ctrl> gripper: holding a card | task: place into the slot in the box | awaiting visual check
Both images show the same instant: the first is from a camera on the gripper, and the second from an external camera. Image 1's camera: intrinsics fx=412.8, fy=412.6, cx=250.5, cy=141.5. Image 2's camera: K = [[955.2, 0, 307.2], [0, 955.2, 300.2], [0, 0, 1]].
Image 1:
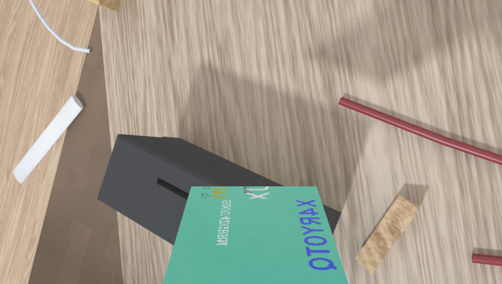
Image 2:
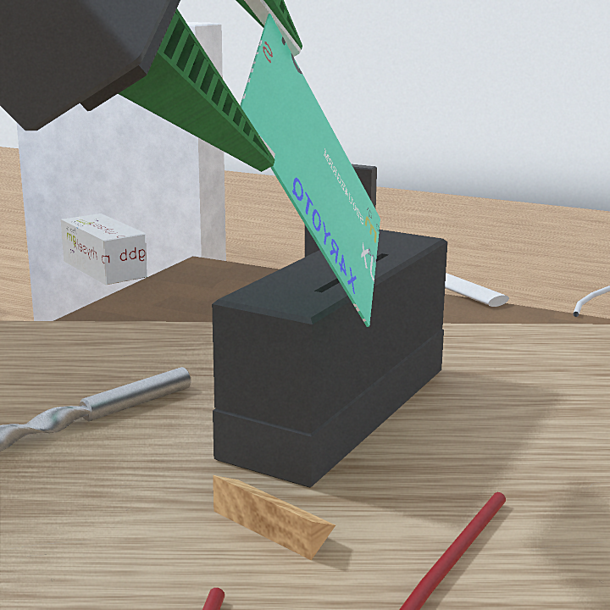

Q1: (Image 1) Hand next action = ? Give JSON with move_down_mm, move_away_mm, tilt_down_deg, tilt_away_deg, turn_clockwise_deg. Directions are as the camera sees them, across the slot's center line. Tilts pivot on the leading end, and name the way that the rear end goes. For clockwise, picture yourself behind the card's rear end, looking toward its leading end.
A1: {"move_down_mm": 3.4, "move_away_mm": 36.2, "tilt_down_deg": -27, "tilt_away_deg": 21, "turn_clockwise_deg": 17}

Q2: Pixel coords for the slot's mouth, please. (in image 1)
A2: [199, 203]

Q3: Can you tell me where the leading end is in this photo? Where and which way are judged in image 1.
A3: [254, 186]

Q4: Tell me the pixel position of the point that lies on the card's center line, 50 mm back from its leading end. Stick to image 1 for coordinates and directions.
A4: [255, 258]

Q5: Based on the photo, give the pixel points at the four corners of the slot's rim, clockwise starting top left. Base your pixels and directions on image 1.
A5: [158, 177], [248, 225], [246, 231], [156, 183]

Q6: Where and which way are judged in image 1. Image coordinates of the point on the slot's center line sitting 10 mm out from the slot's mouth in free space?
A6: [188, 204]

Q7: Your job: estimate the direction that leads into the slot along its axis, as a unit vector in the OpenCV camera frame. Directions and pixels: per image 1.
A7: [0.43, 0.04, 0.90]

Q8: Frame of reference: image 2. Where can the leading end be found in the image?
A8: [374, 269]

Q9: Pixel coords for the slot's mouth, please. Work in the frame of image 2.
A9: [353, 271]

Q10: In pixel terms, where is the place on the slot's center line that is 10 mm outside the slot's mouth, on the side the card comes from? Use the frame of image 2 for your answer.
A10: [354, 246]

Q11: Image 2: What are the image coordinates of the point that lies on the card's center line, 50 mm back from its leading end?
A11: [309, 156]

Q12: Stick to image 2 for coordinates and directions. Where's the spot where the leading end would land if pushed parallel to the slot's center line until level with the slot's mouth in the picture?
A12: [373, 302]

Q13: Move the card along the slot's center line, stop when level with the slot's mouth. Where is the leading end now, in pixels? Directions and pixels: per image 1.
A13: [264, 185]
